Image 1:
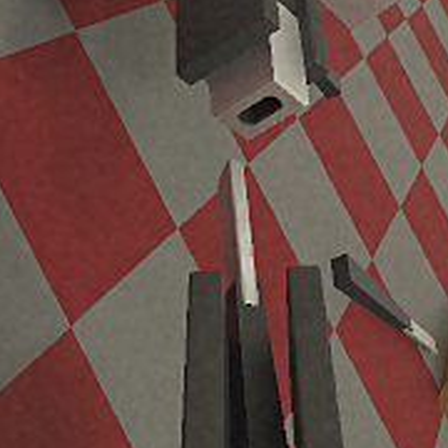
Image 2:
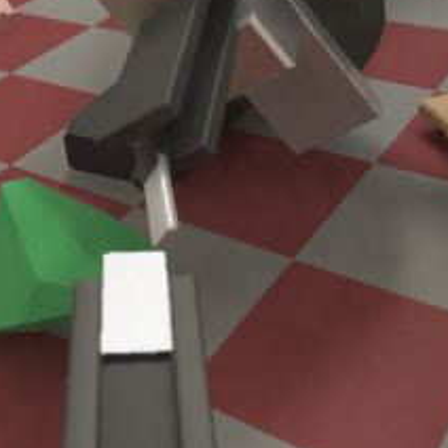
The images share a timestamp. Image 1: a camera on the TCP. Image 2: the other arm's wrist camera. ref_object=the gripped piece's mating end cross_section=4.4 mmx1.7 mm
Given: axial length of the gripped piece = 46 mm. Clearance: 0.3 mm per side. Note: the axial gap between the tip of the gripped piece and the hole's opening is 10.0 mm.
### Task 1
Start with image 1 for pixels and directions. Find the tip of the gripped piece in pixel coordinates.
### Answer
x=229, y=170

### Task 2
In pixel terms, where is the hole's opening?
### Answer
x=260, y=111

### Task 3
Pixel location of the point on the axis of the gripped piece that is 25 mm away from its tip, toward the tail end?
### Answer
x=252, y=401

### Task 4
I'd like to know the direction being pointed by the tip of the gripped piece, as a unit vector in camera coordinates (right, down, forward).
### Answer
[-0.11, -0.66, 0.75]

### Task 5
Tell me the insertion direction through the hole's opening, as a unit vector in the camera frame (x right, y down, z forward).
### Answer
[-0.07, -0.63, 0.77]

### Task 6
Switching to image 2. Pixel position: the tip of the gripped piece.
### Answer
x=166, y=240

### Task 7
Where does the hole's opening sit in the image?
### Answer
x=135, y=283

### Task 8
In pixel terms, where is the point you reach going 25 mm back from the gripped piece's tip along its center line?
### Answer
x=149, y=136

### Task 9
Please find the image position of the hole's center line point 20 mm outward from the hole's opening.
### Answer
x=133, y=184

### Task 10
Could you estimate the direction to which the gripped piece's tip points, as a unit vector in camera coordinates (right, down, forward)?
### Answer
[0.09, 0.41, -0.91]

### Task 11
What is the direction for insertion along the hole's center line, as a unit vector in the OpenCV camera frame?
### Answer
[0.04, 0.40, -0.91]

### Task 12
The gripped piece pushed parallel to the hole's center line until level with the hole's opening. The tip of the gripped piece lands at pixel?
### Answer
x=170, y=294

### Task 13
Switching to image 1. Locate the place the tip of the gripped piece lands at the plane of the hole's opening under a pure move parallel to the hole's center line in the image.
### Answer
x=226, y=100

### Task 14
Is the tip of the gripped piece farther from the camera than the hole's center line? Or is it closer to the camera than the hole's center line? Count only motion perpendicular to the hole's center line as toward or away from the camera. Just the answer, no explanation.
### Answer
closer

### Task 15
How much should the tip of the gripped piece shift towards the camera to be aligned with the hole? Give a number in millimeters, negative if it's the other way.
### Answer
-2.1

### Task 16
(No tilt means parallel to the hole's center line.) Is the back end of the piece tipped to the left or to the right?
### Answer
right

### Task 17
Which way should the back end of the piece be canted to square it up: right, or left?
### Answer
It should be canted left.

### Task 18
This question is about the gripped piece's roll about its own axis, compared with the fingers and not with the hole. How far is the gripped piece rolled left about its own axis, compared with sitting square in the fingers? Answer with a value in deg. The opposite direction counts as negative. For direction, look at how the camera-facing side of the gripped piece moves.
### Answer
-20

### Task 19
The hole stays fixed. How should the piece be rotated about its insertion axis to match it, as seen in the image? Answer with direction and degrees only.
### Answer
clockwise 33 degrees

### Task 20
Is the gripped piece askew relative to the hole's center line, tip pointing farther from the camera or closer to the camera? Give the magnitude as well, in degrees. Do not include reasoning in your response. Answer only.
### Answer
closer, 2°

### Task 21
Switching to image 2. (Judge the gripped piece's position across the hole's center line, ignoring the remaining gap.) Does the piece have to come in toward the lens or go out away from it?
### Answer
in
